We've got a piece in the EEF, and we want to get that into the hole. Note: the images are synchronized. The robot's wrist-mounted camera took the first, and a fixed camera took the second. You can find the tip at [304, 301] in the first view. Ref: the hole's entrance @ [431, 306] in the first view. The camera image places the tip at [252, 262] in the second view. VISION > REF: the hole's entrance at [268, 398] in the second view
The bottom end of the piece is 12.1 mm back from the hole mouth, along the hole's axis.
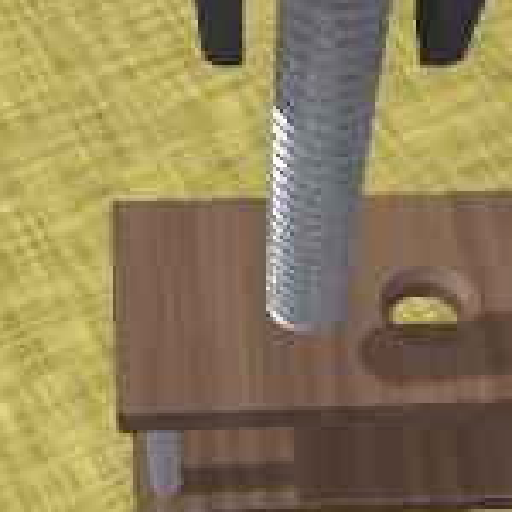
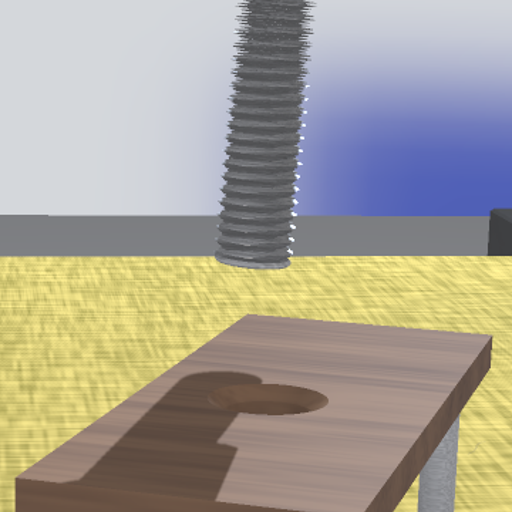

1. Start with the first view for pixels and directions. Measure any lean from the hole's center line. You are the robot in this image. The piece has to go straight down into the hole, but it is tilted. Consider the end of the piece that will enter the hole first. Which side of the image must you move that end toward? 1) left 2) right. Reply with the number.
1

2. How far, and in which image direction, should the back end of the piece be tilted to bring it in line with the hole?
2° to the right

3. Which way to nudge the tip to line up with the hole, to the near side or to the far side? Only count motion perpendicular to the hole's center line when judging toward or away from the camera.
Far side

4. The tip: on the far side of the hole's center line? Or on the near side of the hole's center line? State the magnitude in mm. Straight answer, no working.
Near side, 13.5 mm

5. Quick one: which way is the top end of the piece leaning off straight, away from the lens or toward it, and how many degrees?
Away from the lens, 3°

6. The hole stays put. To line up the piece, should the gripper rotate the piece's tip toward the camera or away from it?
Rotate the tip 3° away from the camera.
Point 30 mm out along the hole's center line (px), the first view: [495, 124]
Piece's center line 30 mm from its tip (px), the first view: [327, 71]
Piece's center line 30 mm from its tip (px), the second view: [275, 18]
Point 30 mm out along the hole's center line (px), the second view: [276, 138]
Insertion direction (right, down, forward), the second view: [-0.02, 0.96, 0.26]
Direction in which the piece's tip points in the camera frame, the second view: [-0.09, 0.96, 0.26]
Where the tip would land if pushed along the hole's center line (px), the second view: [249, 356]
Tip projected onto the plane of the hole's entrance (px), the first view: [296, 360]

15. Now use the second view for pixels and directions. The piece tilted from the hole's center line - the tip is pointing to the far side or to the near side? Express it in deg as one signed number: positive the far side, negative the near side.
0
